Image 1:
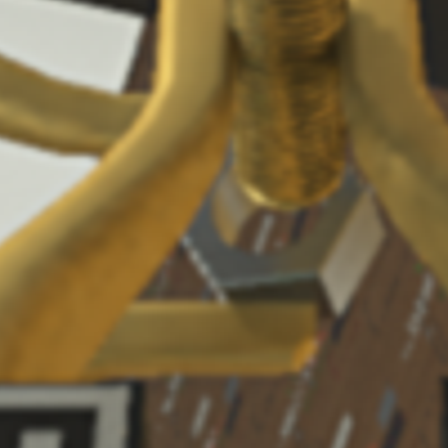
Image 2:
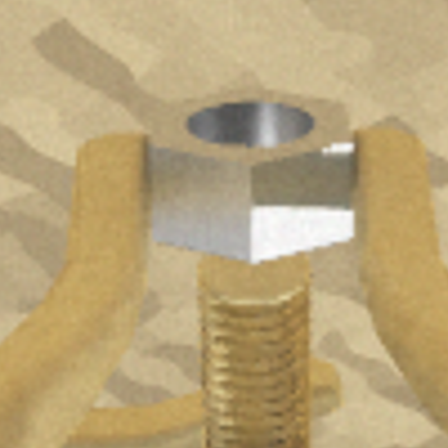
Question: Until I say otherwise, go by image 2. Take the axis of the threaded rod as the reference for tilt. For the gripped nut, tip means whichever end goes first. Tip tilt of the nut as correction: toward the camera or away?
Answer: As correction, the tip should be tilted 12° away from the camera.
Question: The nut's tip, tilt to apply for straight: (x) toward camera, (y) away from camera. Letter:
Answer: y
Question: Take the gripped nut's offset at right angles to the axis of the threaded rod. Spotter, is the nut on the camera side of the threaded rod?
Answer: Yes
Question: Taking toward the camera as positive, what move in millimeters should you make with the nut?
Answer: -2.1 mm
